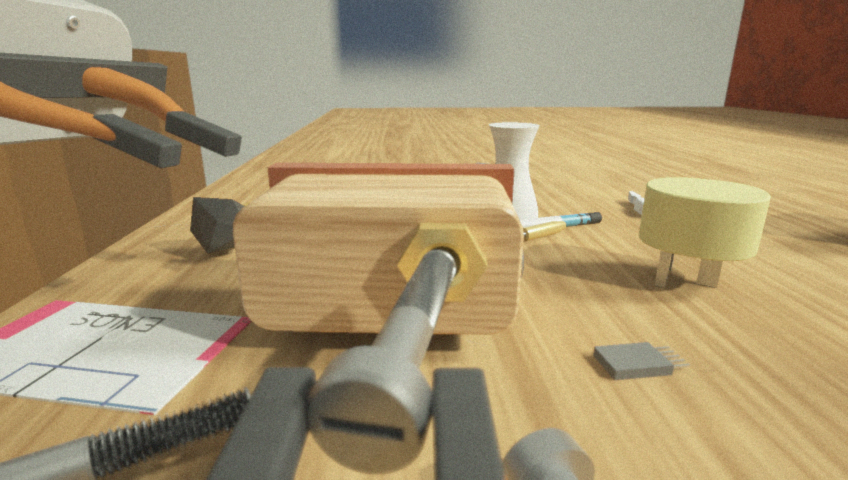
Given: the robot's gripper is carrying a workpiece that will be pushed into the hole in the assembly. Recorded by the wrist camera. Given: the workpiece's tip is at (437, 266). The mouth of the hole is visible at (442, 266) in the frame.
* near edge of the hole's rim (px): (442, 248)
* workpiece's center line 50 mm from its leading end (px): (387, 374)
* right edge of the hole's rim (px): (461, 266)
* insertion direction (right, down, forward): [0.04, -0.33, 0.94]
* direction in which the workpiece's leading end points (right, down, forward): [0.20, -0.33, 0.92]
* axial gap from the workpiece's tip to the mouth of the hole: 7.8 mm
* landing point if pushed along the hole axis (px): (438, 255)
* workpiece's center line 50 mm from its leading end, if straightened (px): (435, 376)
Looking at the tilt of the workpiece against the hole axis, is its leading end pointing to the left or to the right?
right
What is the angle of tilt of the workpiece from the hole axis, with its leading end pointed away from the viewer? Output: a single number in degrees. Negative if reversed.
0
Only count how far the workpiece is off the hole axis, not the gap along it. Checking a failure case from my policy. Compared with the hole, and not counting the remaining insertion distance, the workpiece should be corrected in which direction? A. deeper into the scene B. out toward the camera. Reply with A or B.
A
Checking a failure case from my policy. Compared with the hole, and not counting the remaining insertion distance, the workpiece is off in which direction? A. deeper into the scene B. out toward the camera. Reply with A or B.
B
